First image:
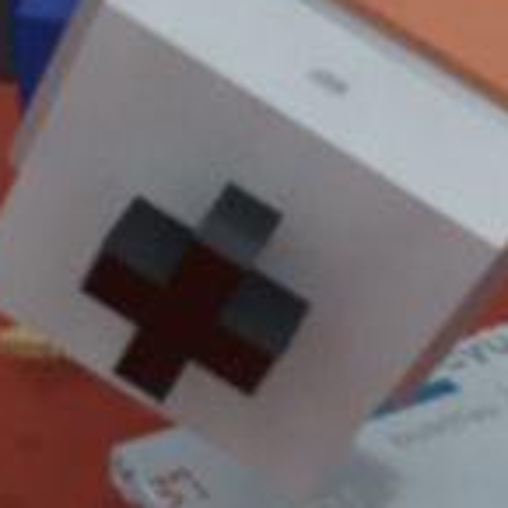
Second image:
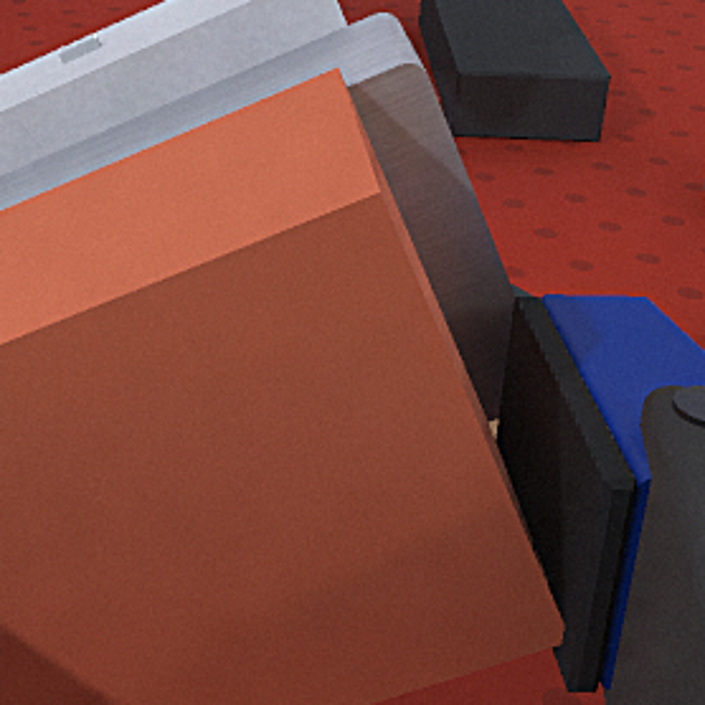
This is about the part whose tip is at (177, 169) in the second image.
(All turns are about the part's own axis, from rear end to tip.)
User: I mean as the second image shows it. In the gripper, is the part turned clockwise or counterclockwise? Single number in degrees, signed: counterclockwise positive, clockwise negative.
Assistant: 25

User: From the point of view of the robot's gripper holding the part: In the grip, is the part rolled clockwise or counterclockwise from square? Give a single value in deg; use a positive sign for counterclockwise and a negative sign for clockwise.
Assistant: 25
